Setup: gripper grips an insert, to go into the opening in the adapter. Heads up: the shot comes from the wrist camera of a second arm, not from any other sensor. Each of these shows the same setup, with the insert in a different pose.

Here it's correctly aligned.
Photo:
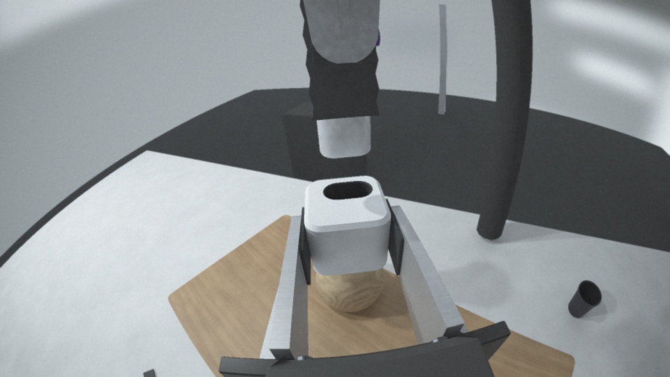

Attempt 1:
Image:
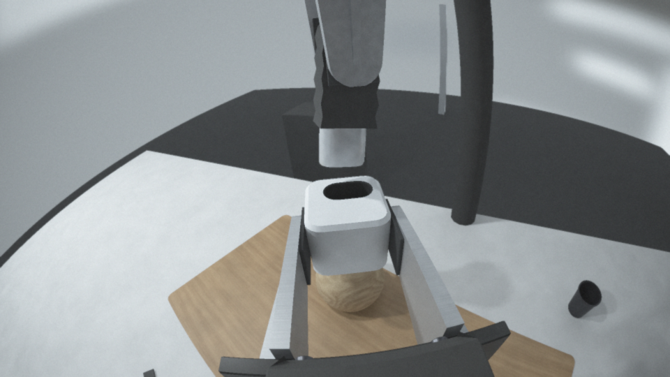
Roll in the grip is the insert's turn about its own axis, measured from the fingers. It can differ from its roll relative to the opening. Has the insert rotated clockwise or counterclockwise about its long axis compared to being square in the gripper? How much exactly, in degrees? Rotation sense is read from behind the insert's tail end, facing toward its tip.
clockwise, 1°

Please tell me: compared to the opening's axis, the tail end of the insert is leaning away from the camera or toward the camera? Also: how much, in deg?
away, 11°
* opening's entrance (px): (347, 189)
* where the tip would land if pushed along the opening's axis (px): (342, 180)

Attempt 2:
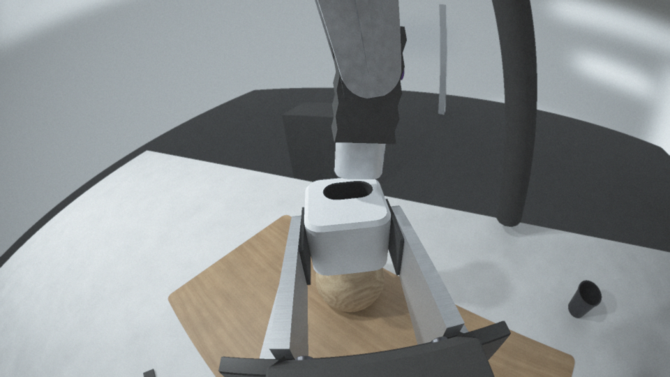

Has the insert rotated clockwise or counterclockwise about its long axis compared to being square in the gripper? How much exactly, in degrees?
0°

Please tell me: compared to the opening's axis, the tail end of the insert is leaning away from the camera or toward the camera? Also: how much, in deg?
away, 5°
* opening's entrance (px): (347, 189)
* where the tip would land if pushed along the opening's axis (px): (358, 187)

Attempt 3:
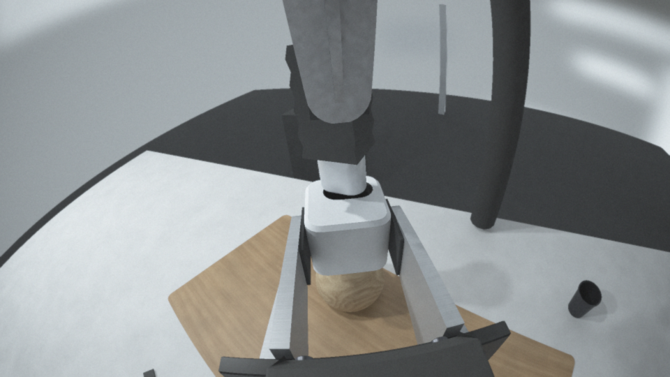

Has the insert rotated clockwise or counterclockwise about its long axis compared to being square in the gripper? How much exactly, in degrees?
clockwise, 29°

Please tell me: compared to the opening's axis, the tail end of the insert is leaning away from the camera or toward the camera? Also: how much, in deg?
away, 1°
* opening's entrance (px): (347, 189)
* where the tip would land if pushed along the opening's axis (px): (344, 190)

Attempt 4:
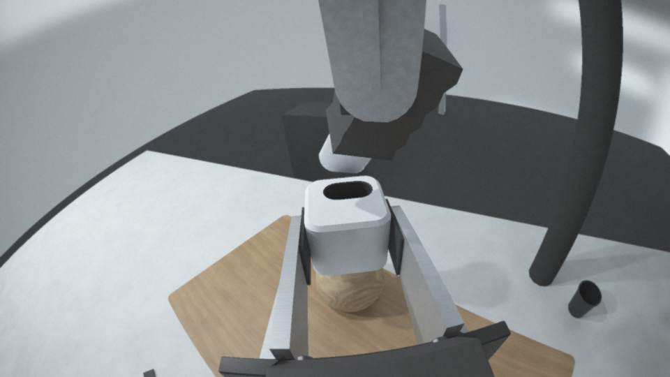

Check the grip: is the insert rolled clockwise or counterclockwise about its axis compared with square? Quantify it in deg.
counterclockwise, 31°

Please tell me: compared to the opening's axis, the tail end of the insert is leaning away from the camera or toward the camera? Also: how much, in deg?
toward, 26°
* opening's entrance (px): (347, 189)
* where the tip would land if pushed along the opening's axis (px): (343, 187)

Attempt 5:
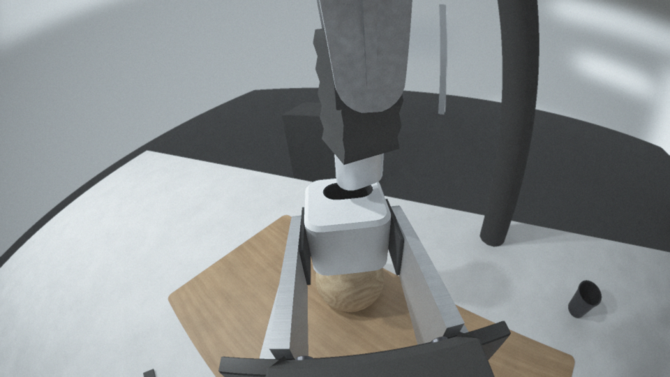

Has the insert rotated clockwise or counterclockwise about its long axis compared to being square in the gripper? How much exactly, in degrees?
counterclockwise, 19°

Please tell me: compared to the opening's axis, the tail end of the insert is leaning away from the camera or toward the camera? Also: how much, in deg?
toward, 6°
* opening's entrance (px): (347, 189)
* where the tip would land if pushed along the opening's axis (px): (360, 190)

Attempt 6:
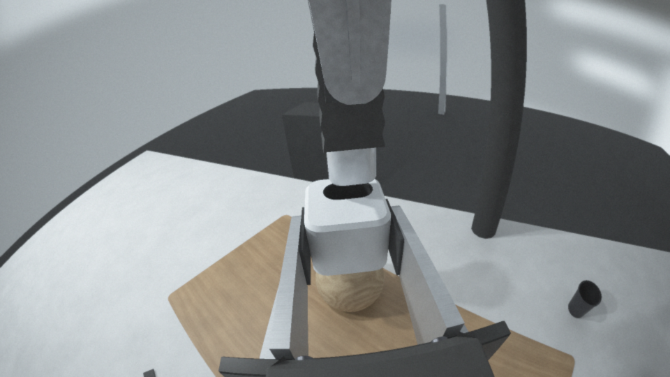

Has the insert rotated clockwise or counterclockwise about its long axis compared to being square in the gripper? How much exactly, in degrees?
0°

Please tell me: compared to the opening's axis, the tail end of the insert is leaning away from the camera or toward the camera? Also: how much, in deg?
away, 4°
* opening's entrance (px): (347, 189)
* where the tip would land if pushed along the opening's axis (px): (353, 188)

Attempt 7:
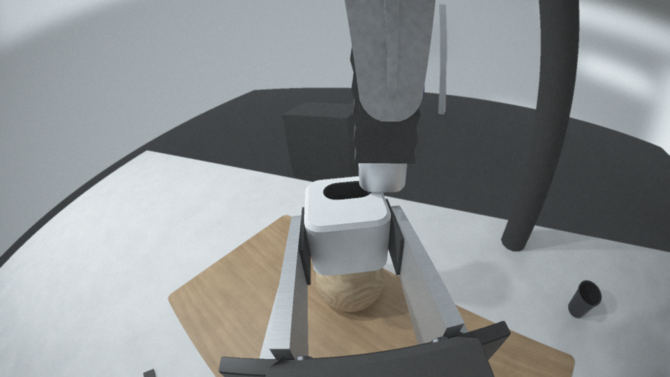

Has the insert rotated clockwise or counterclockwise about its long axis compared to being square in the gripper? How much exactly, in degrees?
0°

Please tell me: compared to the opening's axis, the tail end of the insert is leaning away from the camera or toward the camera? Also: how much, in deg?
toward, 3°
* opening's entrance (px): (347, 189)
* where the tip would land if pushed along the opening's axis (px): (382, 186)
